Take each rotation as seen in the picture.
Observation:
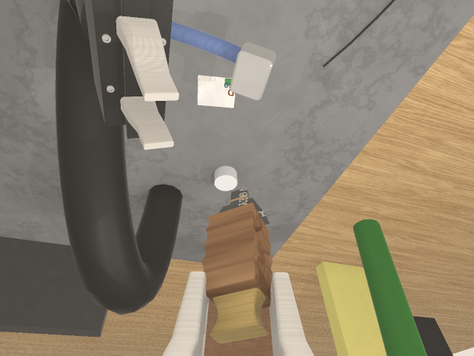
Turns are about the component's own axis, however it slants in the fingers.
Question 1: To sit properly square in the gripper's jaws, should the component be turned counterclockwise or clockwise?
clockwise
